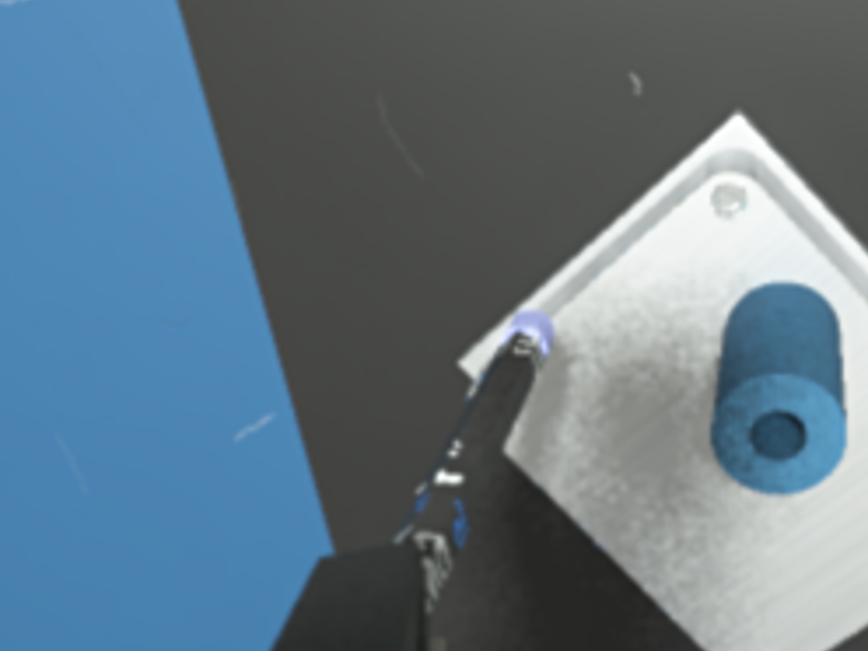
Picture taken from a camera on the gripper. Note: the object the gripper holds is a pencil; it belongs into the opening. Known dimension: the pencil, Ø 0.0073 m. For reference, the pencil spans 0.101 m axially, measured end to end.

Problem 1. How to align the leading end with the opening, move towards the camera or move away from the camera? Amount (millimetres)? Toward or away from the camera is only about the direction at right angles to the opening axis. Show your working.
Leading end at (533, 329), opening at (778, 436)
Gap along the axis ≈ 11.6 mm
Pushed straight in, it lands at (544, 304)
Its miss has a component of 81.2 px towards the camera
Scale that way ≈ 5.62 px/mm
Offset = 81.2 / 5.62 = 14.4 mm
=> away, 14.4 mm
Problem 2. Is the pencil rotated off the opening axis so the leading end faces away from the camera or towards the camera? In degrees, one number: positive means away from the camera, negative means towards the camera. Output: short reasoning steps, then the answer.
If it were straight, the pencil would be seen about 23° from end-on
It's seen about 22° from end-on
Its back end leans 23 - 22 = 1° towards the camera, so its leading end points away from the camera
=> 1
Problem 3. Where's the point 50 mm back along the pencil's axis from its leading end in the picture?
(467, 461)
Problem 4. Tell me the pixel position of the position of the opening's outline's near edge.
(785, 411)
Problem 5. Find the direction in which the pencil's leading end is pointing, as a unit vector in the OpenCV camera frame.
[0.23, -0.41, 0.88]
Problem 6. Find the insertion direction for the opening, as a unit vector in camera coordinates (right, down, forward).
[0.23, -0.43, 0.87]
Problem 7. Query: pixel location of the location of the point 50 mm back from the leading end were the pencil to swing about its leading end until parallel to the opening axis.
(469, 469)
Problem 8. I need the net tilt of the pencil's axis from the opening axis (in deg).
1 degree
